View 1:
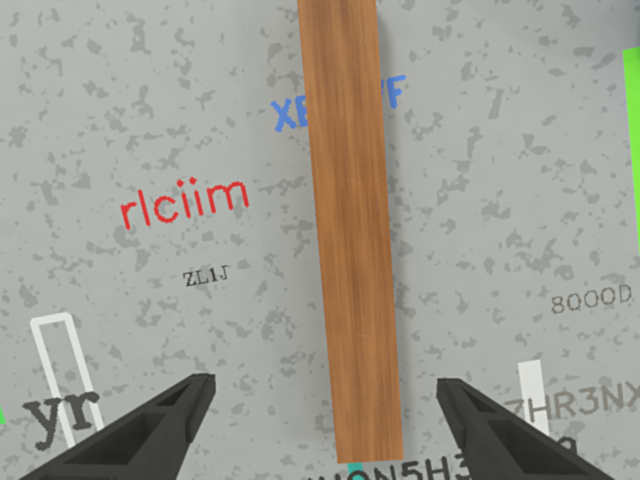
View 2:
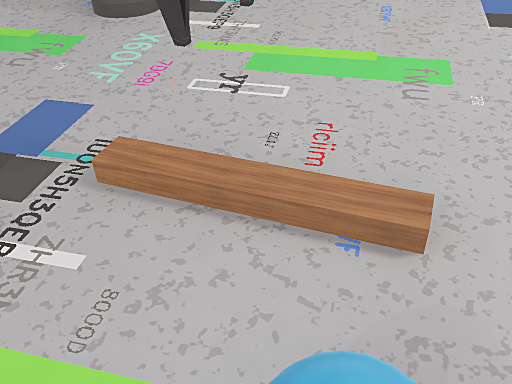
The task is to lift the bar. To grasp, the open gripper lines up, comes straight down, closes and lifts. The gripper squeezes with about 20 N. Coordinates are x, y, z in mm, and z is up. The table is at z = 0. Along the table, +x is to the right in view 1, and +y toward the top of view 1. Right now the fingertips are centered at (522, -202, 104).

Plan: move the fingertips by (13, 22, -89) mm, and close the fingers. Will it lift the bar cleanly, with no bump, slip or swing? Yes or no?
Yes

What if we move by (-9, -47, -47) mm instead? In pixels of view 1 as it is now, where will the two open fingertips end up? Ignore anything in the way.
(224, 438) and (381, 442)

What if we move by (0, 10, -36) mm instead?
(238, 307) and (415, 310)

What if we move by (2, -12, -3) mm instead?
(226, 417) and (438, 421)

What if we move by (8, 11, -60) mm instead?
(269, 285) and (425, 288)

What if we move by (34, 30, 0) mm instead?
(341, 279) and (572, 283)
